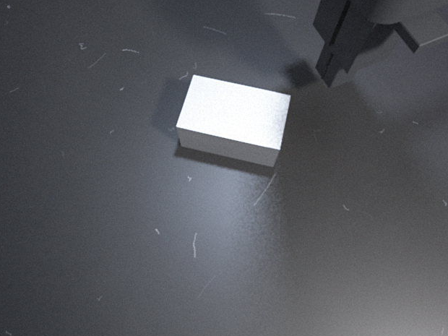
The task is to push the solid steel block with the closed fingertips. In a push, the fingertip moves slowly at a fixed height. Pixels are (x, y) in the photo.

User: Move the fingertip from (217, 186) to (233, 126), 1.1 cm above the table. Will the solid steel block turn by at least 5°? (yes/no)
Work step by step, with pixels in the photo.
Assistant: In the photo, it goes mostly up.
The center of mass is at (234, 121).
The push's line passes through the center of mass.
Pushing up, through the center of mass, slides it with almost no turn.
Answer: no
